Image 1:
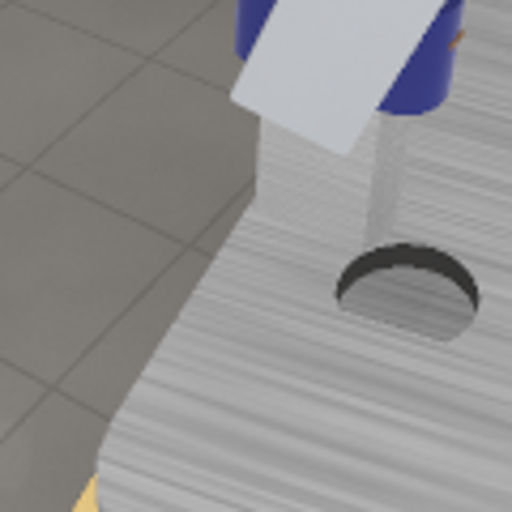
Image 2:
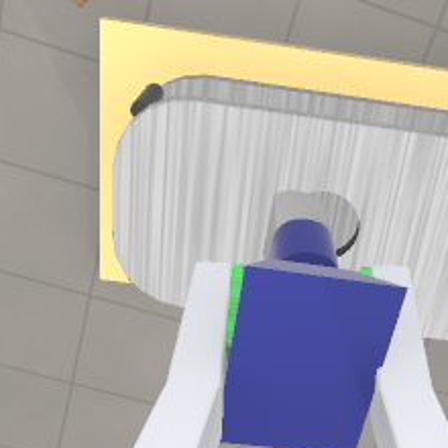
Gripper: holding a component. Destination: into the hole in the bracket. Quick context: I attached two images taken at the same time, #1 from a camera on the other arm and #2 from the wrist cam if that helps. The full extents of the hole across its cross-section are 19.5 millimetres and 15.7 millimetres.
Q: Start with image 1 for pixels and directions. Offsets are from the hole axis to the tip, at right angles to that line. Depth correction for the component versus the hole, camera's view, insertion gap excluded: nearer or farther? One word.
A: farther

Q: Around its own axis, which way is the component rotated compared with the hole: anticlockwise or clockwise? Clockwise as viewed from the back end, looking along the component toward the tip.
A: Clockwise
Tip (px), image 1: (325, 210)
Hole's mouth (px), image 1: (407, 295)
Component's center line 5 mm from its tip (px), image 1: (329, 179)
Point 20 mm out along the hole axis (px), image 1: (414, 187)
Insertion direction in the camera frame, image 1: [-0.05, 0.65, 0.76]
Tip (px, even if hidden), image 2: (290, 225)
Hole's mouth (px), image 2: (321, 226)
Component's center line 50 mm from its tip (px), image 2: (304, 362)
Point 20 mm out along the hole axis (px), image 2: (322, 262)
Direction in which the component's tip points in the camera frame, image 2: [-0.06, -0.55, 0.83]
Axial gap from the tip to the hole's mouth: 20.5 mm
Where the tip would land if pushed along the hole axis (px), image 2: (292, 191)
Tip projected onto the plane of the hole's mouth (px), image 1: (325, 321)
